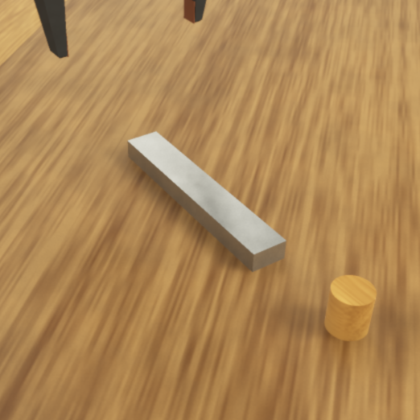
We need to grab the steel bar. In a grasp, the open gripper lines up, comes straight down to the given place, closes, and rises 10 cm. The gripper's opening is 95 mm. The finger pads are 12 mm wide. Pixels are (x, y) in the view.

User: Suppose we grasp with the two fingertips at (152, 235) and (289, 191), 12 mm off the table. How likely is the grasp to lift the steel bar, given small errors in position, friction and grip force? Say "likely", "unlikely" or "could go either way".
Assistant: could go either way
